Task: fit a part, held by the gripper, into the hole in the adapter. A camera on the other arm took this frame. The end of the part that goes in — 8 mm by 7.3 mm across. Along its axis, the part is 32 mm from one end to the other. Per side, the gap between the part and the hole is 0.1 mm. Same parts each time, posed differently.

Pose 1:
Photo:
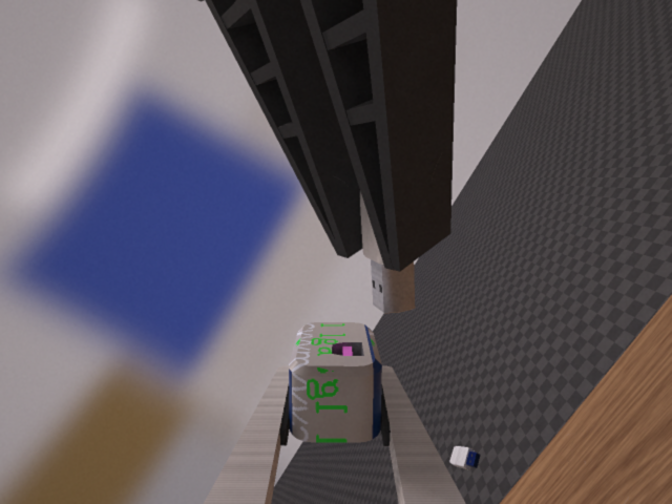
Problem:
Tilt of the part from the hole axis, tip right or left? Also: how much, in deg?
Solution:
Right, 4 deg
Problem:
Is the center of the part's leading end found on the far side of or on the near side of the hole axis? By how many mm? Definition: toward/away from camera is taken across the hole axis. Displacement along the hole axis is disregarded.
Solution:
Near side, 1 mm
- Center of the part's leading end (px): (392, 306)
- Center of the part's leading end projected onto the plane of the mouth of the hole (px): (391, 352)
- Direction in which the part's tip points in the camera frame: [0.07, 0.97, 0.23]

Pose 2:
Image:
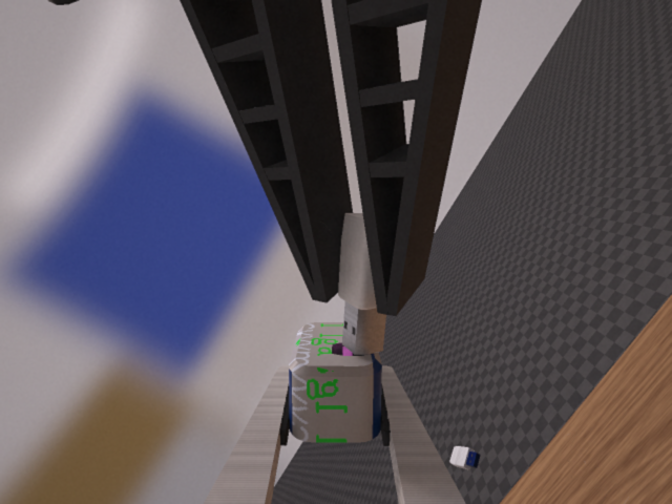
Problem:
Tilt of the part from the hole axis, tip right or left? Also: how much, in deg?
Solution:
Left, 3 deg
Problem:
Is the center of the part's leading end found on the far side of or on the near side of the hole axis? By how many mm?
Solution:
0 mm
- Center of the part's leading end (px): (360, 347)
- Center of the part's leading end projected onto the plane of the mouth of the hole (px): (360, 349)
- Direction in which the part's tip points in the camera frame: [-0.06, 0.97, 0.22]

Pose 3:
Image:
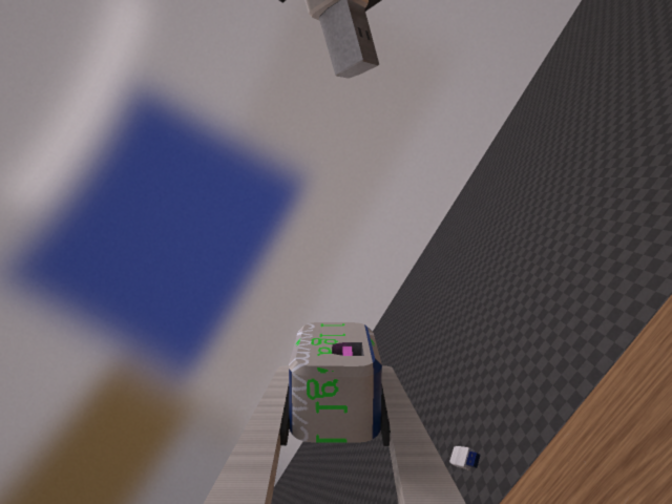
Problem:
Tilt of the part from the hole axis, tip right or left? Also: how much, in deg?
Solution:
Right, 17 deg
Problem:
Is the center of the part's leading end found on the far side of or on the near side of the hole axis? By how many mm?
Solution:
Near side, 4 mm
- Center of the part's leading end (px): (356, 70)
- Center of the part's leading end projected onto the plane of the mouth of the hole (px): (353, 355)
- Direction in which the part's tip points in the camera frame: [0.29, 0.94, 0.16]

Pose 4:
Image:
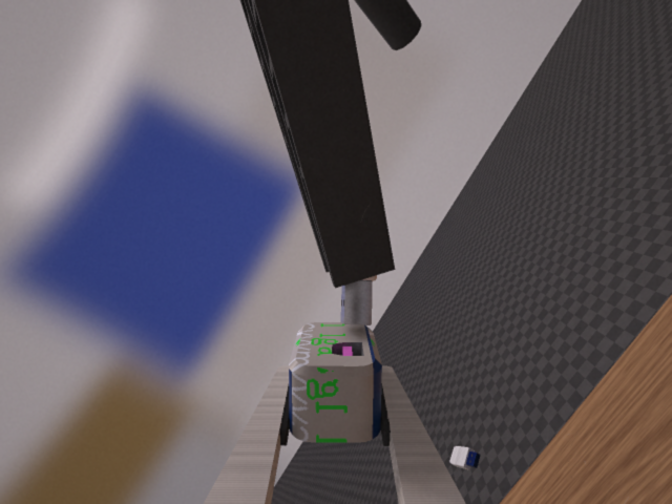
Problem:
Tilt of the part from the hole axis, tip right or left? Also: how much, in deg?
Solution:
Left, 1 deg
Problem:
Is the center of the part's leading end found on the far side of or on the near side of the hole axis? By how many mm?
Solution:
Far side, 13 mm
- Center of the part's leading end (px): (355, 324)
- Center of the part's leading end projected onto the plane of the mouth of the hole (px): (355, 330)
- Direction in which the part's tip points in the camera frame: [-0.03, 0.99, -0.14]

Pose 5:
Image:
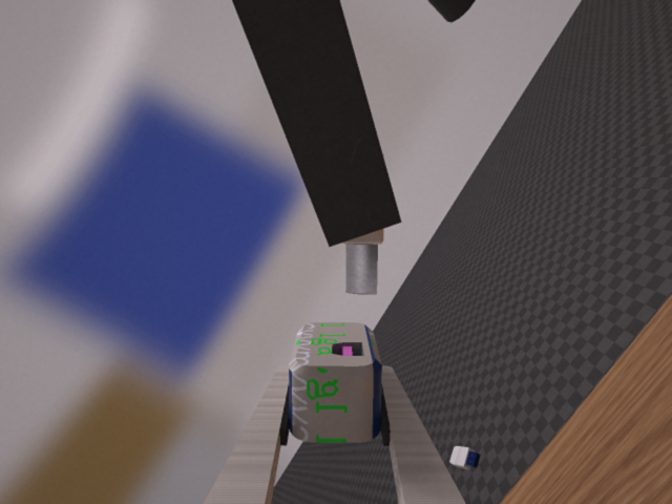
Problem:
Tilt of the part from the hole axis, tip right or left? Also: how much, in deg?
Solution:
0 deg
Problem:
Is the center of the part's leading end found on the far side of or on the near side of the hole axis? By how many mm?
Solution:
Far side, 2 mm
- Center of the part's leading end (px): (360, 290)
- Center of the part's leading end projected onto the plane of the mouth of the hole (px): (359, 345)
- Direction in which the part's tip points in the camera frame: [0.00, 0.99, 0.15]
